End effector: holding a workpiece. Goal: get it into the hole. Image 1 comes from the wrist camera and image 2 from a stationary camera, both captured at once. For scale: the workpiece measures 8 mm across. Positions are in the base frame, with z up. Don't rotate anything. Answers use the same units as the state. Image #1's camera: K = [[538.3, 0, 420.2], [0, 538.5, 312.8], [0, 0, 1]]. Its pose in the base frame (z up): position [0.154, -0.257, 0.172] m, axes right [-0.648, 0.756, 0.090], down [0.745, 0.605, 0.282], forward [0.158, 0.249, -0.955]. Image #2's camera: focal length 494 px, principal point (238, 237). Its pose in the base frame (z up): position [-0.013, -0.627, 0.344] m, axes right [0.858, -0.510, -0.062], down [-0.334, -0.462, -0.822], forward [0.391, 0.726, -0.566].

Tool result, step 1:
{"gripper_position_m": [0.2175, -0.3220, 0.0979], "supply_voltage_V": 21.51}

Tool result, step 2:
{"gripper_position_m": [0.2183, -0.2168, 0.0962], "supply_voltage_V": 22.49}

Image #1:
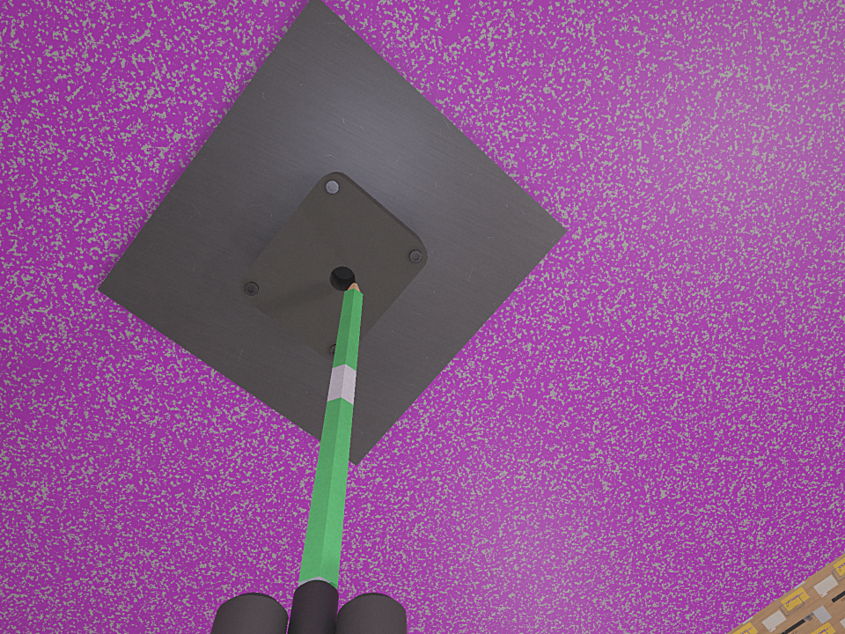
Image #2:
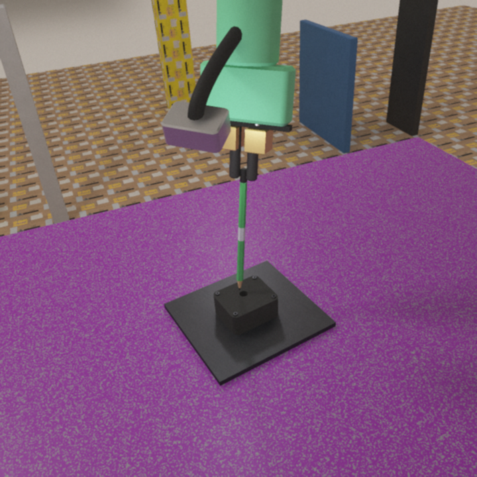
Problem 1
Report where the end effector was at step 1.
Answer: [0.2175, -0.3220, 0.0979]
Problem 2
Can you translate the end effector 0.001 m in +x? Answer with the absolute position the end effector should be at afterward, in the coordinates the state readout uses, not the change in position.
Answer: [0.2193, -0.2168, 0.0962]
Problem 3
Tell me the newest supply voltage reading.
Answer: 22.49 V
